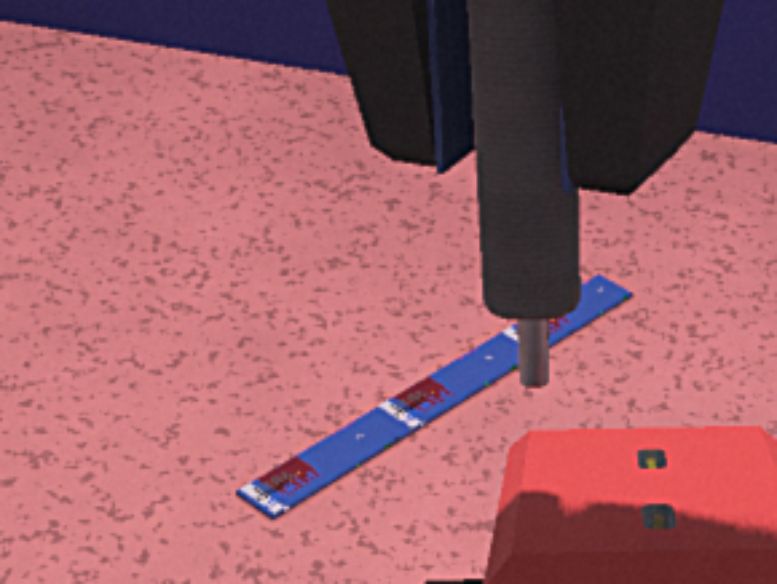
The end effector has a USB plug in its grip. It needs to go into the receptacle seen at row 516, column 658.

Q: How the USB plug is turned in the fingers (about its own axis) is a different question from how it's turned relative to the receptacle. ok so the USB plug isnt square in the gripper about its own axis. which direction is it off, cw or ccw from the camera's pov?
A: ccw
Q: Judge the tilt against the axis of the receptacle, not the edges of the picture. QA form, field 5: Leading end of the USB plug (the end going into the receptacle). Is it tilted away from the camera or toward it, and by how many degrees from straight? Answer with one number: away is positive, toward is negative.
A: 16.6°
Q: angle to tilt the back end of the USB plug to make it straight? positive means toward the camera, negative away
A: -16.6°
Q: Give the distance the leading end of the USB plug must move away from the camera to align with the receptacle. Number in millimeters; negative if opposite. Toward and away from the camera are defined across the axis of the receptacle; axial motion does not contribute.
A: -4
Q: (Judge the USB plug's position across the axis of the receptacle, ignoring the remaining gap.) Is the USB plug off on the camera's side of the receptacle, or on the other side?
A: the other side
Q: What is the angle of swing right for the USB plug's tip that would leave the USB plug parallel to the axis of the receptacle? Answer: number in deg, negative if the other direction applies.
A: 0.2
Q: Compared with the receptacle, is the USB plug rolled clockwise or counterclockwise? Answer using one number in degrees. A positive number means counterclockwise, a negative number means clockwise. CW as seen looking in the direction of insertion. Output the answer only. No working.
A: 1.0
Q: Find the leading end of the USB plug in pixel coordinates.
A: [534, 367]
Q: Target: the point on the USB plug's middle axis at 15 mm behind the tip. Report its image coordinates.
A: [529, 197]
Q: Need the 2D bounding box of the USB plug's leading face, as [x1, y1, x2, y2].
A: [519, 345, 549, 390]
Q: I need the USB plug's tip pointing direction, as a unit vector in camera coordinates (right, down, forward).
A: [0.03, 0.81, 0.59]
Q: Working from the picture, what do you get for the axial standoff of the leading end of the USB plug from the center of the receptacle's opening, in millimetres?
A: 12
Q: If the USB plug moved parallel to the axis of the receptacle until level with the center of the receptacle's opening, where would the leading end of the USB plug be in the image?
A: [538, 505]
